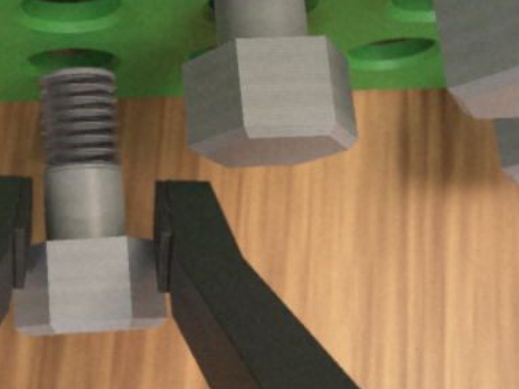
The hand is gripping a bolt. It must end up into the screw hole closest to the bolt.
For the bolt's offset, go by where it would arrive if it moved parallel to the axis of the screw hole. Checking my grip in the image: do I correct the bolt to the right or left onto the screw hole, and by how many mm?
Left, 0.8 mm

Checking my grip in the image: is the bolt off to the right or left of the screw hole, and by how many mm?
Right, 0.8 mm

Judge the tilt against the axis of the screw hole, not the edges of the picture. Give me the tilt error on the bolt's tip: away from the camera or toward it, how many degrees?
Toward the camera, 2°

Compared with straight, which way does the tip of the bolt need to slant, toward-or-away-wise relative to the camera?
Away from the camera

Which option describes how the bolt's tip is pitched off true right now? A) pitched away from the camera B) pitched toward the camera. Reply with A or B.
B
